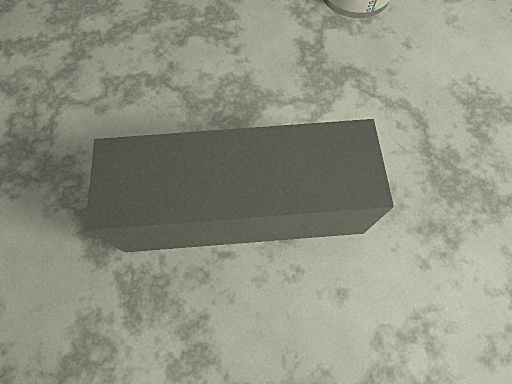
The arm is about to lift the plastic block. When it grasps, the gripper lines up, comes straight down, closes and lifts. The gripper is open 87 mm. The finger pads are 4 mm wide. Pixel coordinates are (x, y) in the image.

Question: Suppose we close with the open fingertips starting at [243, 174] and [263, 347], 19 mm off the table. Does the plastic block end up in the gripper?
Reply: No
